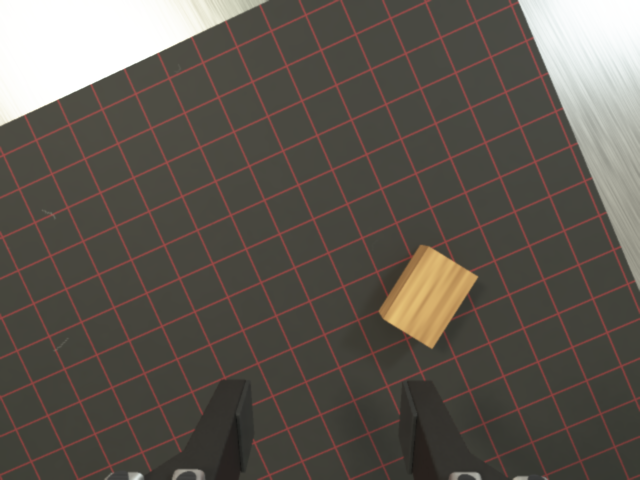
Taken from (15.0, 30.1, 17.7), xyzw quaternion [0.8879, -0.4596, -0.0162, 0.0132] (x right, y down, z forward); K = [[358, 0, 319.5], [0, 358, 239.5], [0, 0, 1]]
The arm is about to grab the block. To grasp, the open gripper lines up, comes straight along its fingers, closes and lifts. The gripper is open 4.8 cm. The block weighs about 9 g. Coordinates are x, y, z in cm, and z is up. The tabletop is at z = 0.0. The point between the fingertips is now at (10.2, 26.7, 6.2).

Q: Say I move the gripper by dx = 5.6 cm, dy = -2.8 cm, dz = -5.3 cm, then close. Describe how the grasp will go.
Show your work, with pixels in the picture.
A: Open fingertips: (392, 290) and (495, 290)
Their height above the table: 1.0 cm
Way in: a finger hits the block at (383, 318).
Answer: A finger hits the block on the way in.
